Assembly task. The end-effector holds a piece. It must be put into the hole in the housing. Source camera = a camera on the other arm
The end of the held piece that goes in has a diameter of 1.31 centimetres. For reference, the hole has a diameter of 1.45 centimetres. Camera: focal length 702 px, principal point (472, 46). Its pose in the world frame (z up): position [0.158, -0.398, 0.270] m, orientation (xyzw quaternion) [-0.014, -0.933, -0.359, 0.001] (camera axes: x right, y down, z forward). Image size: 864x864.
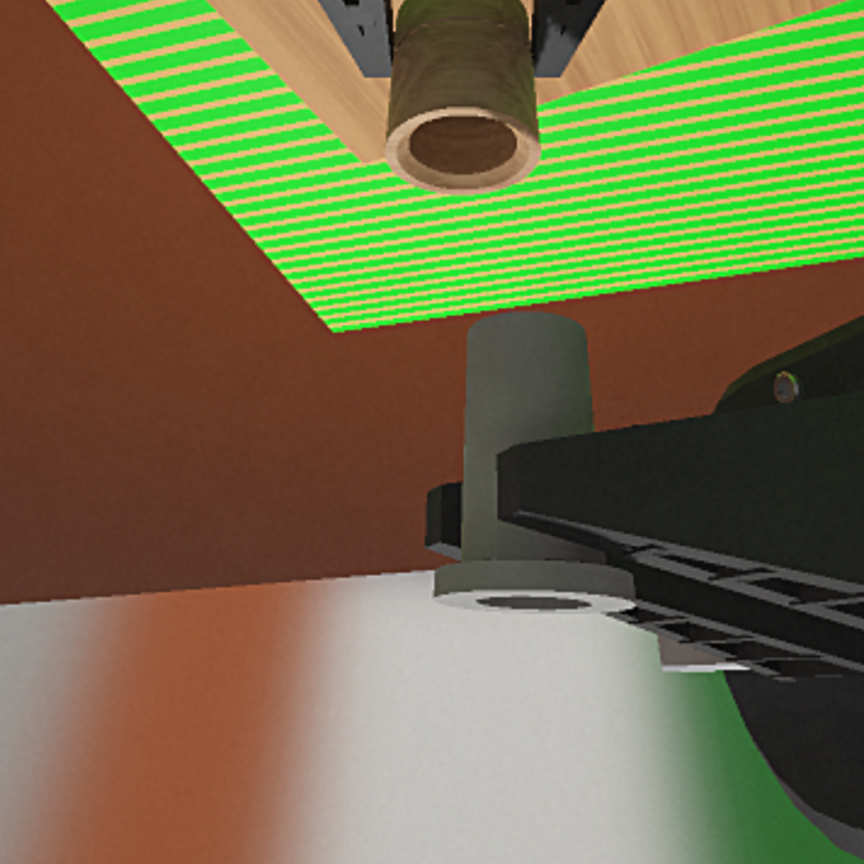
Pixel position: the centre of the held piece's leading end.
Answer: (526, 335)
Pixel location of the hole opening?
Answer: (463, 155)
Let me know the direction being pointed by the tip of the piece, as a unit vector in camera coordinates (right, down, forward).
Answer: [0.03, -0.73, 0.69]
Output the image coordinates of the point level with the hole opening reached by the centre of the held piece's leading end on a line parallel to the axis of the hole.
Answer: (515, 160)
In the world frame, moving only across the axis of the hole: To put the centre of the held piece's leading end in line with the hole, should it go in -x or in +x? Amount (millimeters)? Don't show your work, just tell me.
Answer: +x, 6.9 mm
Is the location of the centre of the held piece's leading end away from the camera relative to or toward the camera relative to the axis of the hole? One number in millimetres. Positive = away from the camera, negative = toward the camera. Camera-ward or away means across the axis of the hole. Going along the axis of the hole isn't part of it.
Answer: +1.6
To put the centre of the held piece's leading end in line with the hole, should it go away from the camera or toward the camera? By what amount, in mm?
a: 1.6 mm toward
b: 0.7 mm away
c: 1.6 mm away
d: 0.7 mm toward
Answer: a
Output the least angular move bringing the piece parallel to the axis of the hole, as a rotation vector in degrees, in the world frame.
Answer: [-1, -2, 0]
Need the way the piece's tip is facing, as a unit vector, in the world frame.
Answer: [-0.04, -0.08, -1.00]
